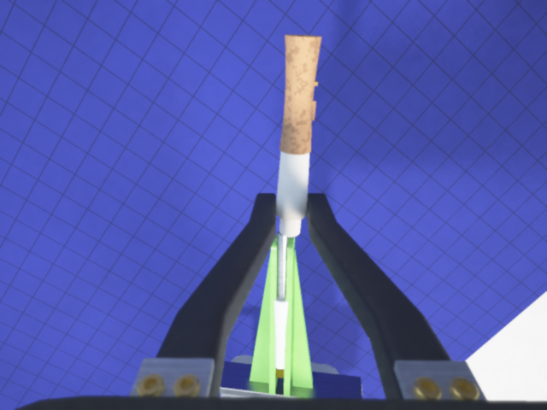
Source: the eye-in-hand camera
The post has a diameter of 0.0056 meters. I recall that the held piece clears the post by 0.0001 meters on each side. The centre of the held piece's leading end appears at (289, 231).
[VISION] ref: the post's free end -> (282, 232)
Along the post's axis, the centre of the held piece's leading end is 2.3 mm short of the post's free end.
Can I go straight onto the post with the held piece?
Not yet. Tilt the held piece's tail end 2° left, pivoting on its leading end. Move the held piece 3.5 mm left and 2.6 mm farther from the camera. Then slide it straight on.
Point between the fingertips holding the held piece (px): (290, 202)
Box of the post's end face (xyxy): [277, 229, 288, 235]
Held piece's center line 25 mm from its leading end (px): (292, 186)
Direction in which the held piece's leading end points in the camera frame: [-0.04, 0.88, 0.48]
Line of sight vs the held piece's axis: 57°
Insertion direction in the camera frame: [0.00, 0.88, 0.47]
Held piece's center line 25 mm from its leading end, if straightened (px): (290, 186)
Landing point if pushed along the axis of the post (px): (289, 235)
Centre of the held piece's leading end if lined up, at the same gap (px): (282, 228)
